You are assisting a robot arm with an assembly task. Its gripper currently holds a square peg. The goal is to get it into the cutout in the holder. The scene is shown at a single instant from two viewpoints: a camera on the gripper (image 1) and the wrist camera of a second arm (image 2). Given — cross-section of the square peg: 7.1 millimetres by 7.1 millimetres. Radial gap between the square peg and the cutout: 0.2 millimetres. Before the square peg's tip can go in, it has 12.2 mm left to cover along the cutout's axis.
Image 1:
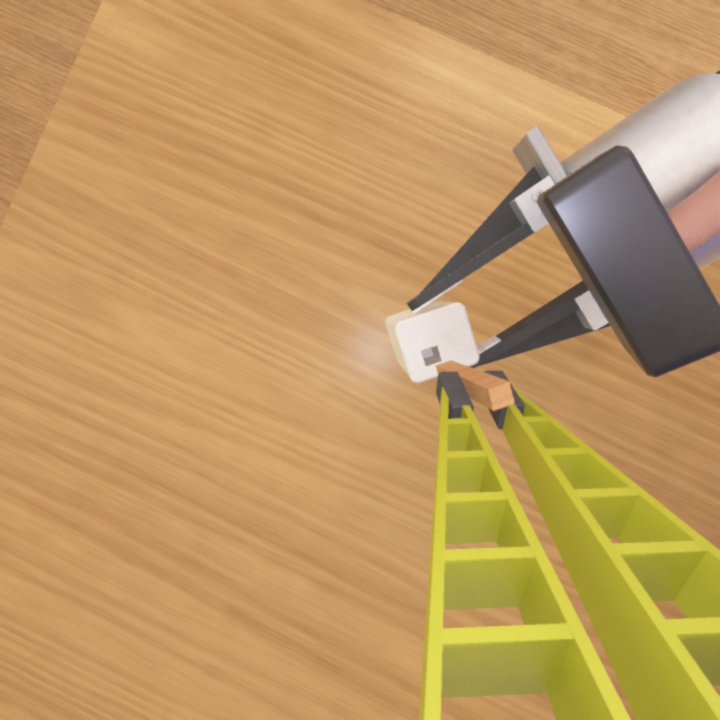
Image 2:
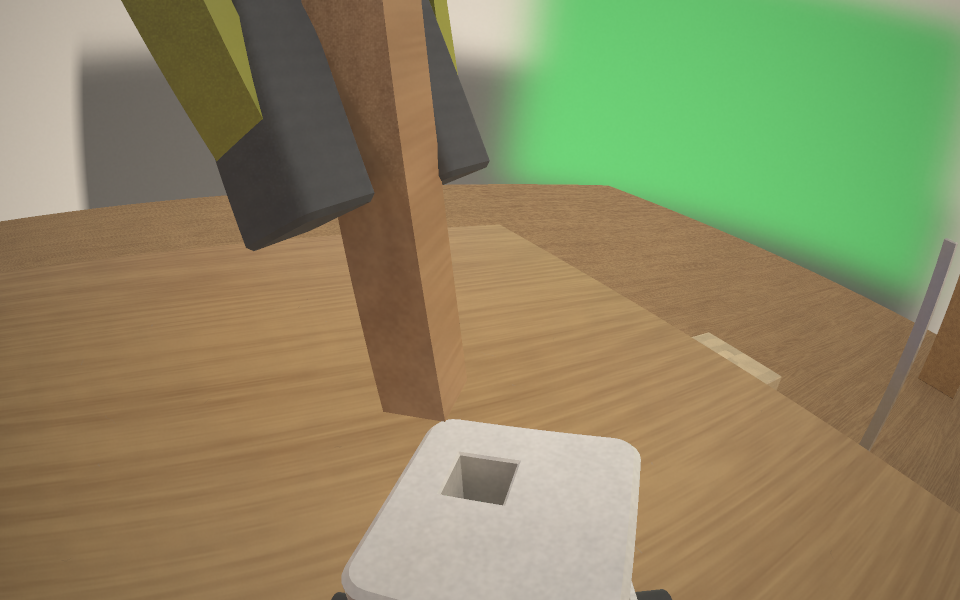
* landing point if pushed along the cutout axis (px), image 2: (436, 479)
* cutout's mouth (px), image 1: (431, 356)
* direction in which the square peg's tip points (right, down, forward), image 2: [0.08, 0.87, 0.49]
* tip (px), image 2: (426, 397)
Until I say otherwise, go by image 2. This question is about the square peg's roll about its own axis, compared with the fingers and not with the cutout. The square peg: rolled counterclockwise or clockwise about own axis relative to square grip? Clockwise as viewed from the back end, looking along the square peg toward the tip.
counterclockwise
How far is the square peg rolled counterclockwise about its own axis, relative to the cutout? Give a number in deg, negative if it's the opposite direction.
-2
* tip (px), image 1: (445, 370)
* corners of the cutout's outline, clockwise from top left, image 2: (459, 453), (517, 461), (502, 503), (440, 492)
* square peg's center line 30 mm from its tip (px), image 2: (378, 117)
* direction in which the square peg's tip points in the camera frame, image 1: [-0.14, -0.12, 0.98]
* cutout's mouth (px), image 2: (480, 477)
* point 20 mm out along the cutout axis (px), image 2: (471, 330)
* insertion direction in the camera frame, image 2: [0.04, 0.92, 0.40]
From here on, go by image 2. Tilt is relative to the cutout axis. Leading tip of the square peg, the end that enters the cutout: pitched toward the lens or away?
Away
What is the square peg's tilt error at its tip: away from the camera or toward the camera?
The tip is off by 6° away from the camera.
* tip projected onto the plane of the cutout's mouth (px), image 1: (438, 365)
